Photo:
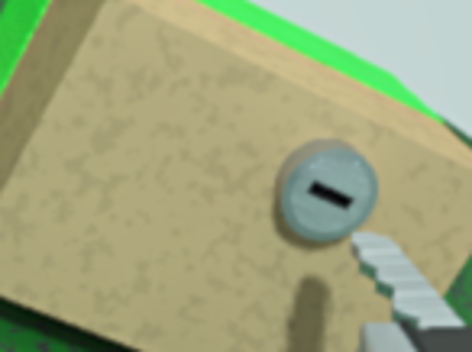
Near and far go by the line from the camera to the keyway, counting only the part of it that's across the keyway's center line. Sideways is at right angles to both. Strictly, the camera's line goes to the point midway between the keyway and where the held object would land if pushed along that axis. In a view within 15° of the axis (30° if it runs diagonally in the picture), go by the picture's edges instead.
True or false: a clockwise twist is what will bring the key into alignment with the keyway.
True
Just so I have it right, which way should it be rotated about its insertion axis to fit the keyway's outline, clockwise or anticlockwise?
Clockwise
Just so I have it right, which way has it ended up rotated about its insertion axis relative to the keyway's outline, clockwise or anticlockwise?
Anticlockwise
